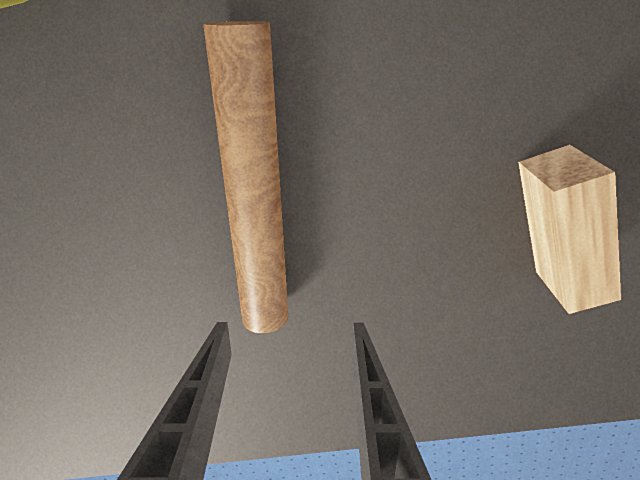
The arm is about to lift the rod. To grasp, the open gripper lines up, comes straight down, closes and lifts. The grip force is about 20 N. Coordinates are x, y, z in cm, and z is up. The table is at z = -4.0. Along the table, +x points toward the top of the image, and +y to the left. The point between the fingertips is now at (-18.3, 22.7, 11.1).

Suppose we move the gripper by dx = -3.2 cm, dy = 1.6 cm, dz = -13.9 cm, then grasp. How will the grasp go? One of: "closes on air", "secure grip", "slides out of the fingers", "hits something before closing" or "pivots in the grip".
hits something before closing
